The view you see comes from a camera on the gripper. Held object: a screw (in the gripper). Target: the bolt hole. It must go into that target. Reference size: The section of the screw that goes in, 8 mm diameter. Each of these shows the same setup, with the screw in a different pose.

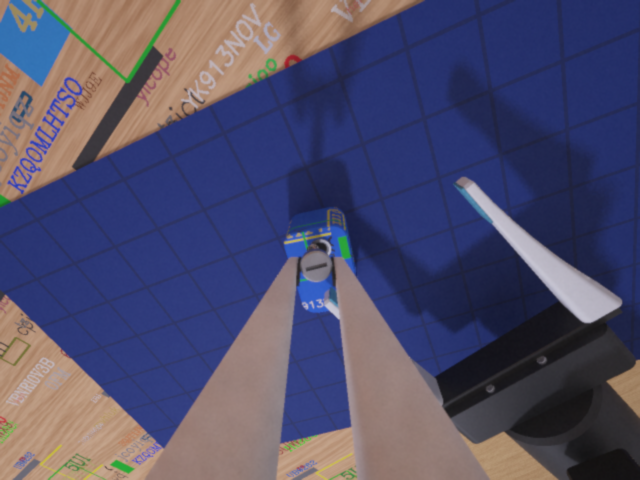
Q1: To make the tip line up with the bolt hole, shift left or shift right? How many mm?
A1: 4.2 mm right

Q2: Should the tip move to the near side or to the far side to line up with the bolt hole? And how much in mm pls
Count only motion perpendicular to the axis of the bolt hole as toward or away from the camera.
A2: 0.6 mm to the near side

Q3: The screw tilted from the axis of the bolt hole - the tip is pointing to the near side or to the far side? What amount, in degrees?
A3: 16.5 degrees to the far side
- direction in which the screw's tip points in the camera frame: [-0.06, -0.18, 0.98]

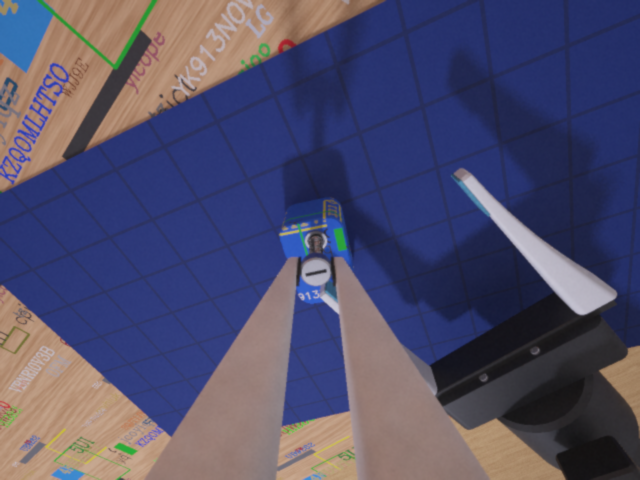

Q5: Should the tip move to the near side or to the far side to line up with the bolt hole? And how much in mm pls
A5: 0.1 mm to the near side

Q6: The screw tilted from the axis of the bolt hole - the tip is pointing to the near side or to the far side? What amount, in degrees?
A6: 7.2 degrees to the far side
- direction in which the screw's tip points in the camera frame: [-0.01, -0.38, 0.92]
